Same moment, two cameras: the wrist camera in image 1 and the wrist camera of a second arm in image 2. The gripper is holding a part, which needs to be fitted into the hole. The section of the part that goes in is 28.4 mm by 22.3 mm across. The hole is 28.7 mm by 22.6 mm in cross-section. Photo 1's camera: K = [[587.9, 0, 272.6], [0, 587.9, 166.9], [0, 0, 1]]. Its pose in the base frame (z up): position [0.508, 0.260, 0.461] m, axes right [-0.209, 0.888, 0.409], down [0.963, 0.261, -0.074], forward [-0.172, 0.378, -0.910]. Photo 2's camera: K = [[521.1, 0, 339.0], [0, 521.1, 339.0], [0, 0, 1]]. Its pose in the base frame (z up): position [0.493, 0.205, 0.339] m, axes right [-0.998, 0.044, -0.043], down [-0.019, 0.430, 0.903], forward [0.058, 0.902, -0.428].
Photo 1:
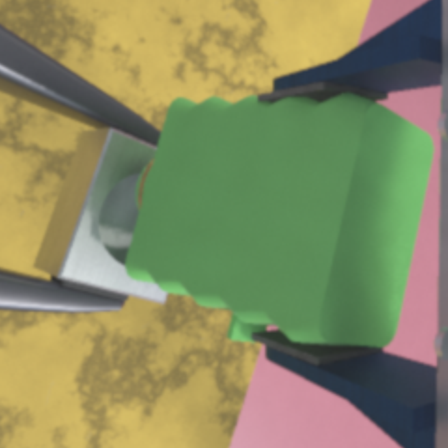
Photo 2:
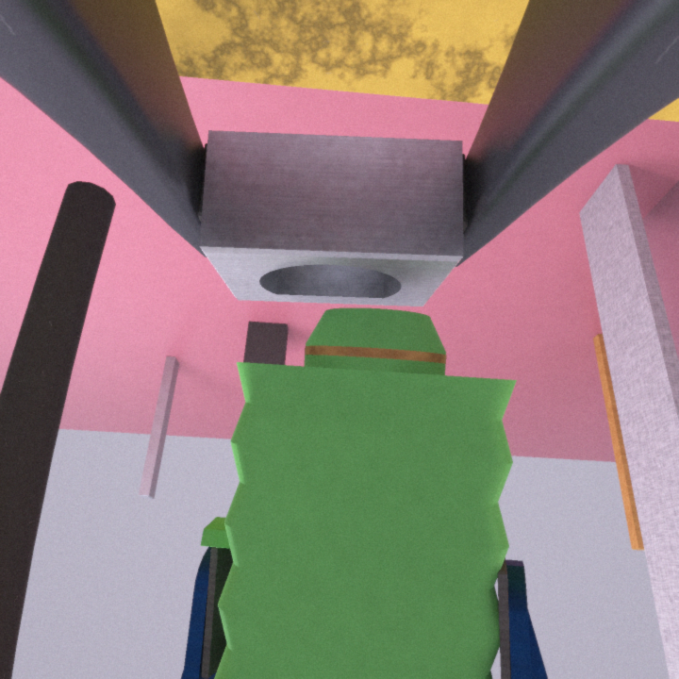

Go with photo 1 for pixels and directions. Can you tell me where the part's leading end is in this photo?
(166, 191)

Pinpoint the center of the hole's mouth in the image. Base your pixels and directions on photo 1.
(144, 220)

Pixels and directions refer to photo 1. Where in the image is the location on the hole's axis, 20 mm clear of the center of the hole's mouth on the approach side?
(179, 226)

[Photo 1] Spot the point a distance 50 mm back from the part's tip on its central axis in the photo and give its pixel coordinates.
(288, 212)

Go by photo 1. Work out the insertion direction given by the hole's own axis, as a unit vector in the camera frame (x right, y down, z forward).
[-0.64, 0.00, 0.77]

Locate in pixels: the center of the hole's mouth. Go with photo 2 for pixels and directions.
(330, 286)

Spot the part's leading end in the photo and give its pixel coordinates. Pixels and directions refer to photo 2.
(377, 314)

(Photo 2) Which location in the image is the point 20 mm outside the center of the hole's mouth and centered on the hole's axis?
(327, 384)

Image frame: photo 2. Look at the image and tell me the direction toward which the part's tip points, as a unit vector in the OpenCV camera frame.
[0.06, -1.00, 0.06]

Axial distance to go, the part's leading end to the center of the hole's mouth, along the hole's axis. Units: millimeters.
5.3 mm

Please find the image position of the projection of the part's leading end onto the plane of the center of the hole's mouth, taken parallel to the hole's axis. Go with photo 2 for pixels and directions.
(377, 289)

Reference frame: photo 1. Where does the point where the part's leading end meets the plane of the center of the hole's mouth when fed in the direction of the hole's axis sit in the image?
(158, 191)

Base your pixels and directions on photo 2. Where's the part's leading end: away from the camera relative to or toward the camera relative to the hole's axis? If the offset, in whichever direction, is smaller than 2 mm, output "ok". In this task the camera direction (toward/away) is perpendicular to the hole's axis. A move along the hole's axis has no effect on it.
ok

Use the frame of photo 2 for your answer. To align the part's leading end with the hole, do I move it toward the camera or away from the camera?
Toward

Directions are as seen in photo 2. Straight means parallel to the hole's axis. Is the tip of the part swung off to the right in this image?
Yes.

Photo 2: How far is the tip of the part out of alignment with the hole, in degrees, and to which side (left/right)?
2 degrees, right

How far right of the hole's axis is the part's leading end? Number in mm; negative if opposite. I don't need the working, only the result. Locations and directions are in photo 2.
9.7

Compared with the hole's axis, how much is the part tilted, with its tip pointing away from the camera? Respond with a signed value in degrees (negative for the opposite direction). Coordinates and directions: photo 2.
-6

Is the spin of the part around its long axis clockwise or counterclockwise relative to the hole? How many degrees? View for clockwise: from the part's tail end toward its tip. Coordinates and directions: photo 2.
Counterclockwise, 4 degrees

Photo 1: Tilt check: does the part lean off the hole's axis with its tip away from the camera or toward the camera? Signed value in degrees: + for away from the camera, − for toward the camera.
-6
